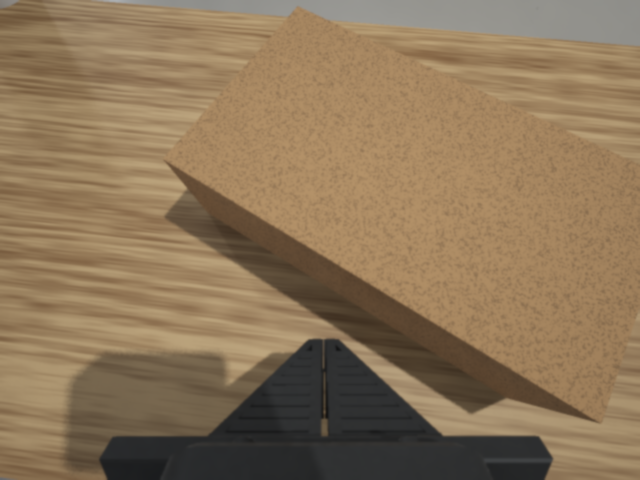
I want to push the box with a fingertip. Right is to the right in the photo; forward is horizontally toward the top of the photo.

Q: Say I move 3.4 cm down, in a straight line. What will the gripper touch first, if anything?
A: Nothing
